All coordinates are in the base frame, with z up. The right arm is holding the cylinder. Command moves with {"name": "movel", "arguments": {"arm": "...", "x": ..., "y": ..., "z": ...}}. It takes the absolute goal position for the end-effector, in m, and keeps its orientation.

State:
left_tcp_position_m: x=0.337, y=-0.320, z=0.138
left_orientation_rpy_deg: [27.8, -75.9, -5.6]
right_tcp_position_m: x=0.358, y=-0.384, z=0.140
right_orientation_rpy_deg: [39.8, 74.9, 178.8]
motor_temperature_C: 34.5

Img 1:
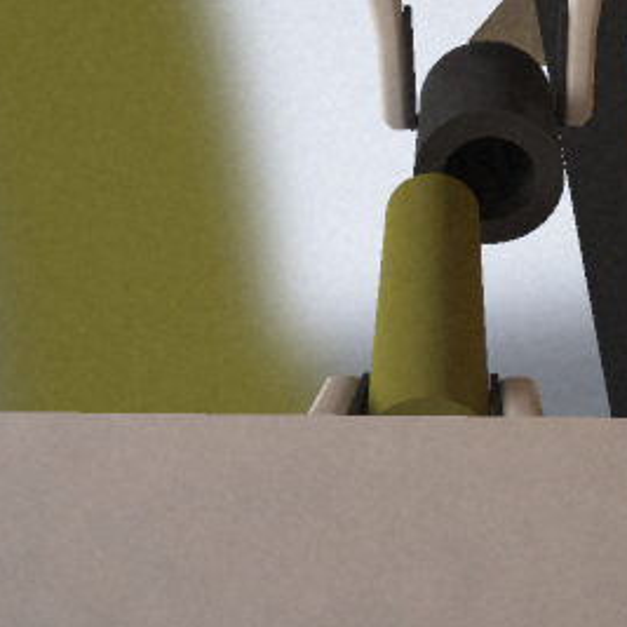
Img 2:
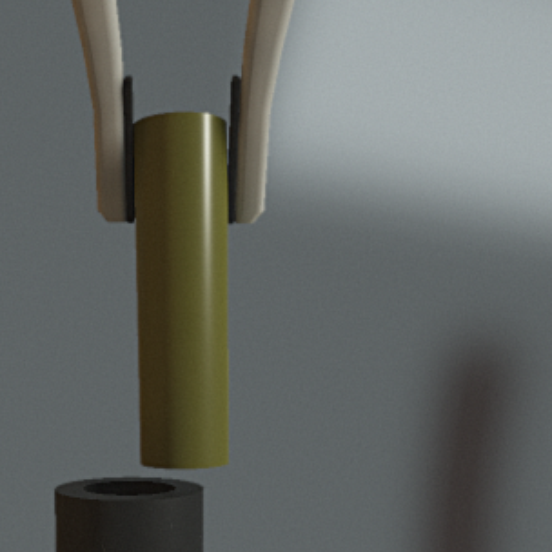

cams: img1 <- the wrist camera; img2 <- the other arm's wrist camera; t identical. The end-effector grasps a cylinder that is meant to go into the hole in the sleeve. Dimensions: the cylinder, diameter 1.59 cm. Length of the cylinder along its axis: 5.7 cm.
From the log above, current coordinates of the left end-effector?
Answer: x=0.337, y=-0.320, z=0.138
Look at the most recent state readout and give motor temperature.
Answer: 34.5 C
